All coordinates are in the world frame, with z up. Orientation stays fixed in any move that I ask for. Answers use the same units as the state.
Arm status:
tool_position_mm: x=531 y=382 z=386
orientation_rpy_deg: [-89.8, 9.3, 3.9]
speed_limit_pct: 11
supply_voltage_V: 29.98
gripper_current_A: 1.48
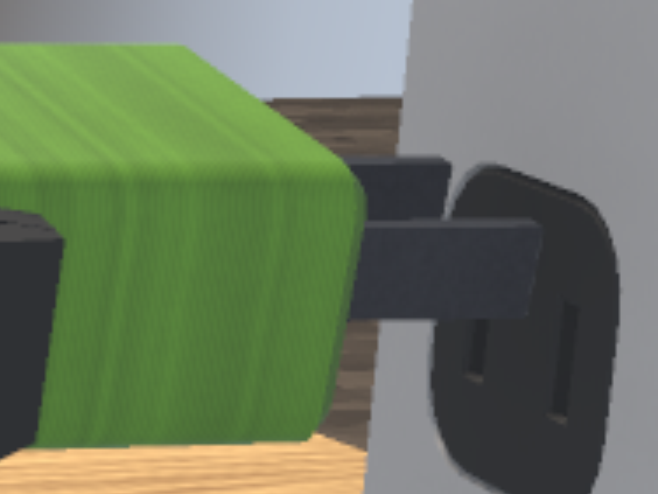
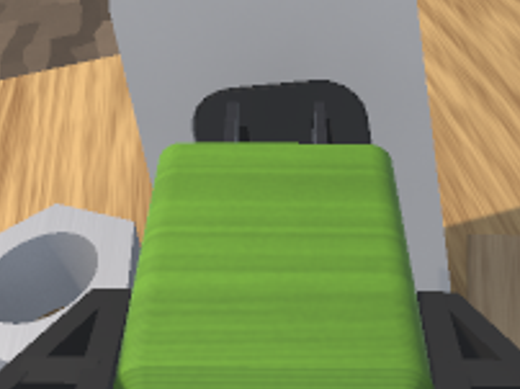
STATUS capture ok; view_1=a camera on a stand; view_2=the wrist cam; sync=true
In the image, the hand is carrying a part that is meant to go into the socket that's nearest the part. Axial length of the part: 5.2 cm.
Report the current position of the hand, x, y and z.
x=531 y=382 z=386
